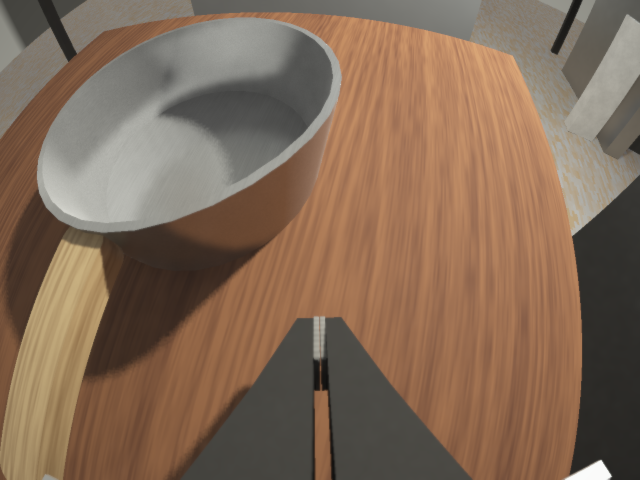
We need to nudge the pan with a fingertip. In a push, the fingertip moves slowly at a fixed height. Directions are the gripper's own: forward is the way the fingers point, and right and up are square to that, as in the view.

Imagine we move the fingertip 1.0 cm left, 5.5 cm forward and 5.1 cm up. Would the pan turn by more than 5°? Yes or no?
Yes
